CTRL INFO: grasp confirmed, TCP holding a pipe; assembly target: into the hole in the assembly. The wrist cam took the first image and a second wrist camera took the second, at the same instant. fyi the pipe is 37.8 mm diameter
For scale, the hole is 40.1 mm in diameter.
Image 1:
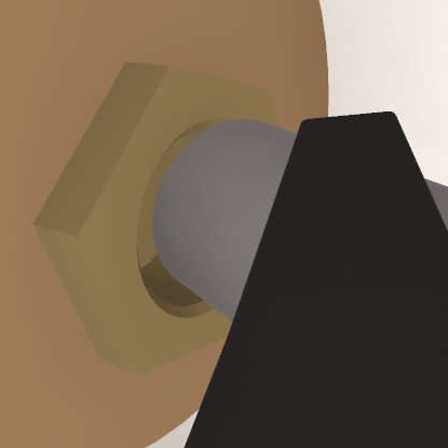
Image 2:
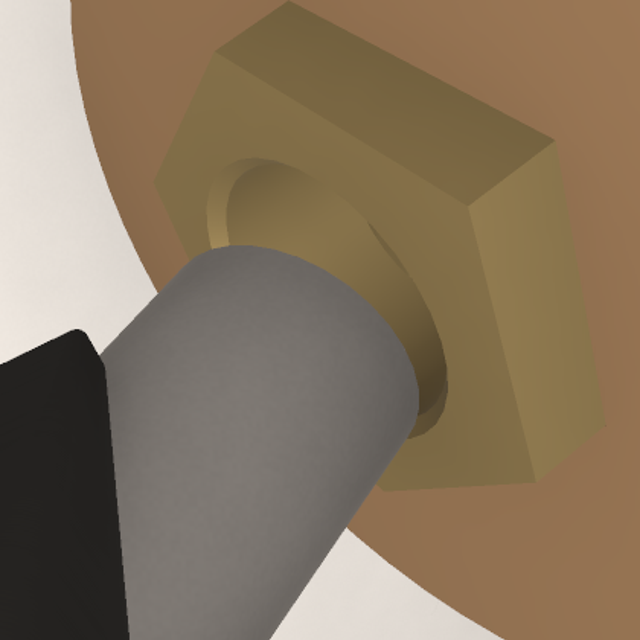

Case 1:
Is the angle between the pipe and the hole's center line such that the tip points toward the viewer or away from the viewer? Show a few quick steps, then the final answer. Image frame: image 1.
If it were straight, the pipe would be seen about 56° from end-on
It's seen about 42° from end-on
Its rear end leans 56 - 42 = 14° toward the viewer, so its tip points away from the viewer
Final answer: Away
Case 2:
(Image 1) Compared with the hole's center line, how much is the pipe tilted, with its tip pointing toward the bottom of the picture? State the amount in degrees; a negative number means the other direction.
-11
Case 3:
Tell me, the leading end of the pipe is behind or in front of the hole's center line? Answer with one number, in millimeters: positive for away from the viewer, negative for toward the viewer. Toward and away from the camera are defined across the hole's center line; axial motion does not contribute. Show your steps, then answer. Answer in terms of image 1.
Image 1: tip at (234, 207), hole at (211, 219)
Image 2: tip at (282, 362), hole at (313, 307)
Let g be the gap along the axis, d the offset away from image 1's camera, and s the offset downward in image 1
s ≈ -3.6 mm
In image 1 it looks 4.0 mm out along the axis: 0.81 g + 0.59 d + 0.01 s = 4.0
In image 2 it looks 3.5 mm across the axis (down is positive): -0.96 d - 0.28 s = 3.5
Solving: g = 6.9 mm, d = -2.6 mm
Final answer: -2.6
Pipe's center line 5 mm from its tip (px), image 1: (249, 215)
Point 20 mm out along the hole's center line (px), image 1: (289, 237)
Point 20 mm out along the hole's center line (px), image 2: (198, 394)
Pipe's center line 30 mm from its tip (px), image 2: (155, 519)
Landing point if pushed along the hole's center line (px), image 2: (321, 333)
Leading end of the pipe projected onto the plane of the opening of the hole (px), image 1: (208, 201)
